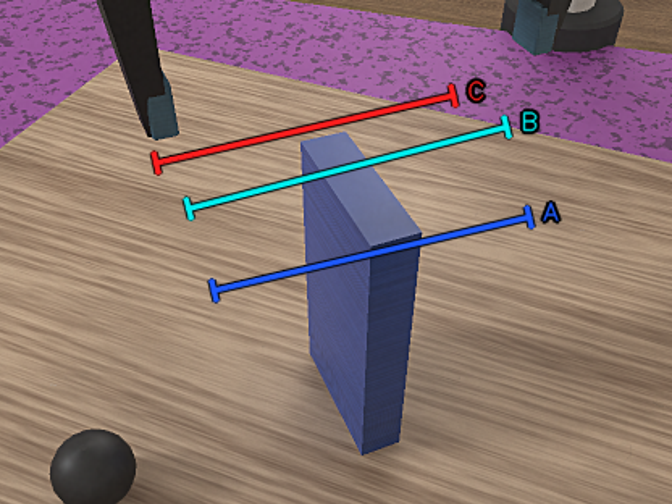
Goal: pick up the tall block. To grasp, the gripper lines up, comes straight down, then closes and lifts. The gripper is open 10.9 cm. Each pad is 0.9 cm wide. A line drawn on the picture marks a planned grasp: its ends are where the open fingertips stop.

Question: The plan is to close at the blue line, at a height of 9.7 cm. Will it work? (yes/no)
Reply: yes
